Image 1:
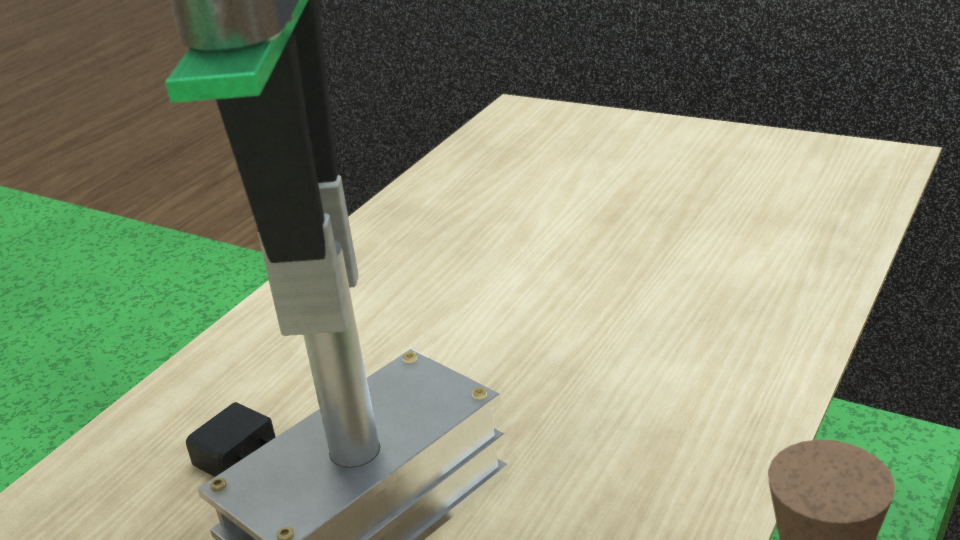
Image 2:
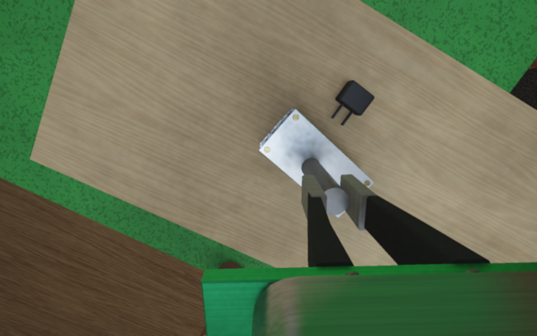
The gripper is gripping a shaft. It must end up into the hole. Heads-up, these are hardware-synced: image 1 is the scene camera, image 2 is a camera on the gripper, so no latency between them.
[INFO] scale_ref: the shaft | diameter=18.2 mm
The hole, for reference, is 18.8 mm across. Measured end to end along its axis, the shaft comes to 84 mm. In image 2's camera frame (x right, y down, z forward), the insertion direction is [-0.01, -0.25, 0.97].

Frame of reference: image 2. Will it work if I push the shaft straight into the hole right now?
Yes. It's lined up and straight, so guide it straight in.
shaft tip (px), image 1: [354, 449]
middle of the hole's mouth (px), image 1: [354, 450]
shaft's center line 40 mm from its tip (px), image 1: [336, 361]
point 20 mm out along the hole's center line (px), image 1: [345, 407]
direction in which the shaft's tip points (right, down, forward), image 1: [0.10, 0.85, 0.52]
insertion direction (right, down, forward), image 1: [0.10, 0.85, 0.52]
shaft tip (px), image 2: [311, 167]
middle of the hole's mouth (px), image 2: [311, 167]
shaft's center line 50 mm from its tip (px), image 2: [322, 184]
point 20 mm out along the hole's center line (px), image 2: [315, 173]
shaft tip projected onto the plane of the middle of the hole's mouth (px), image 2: [311, 167]
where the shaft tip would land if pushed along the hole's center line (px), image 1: [354, 450]
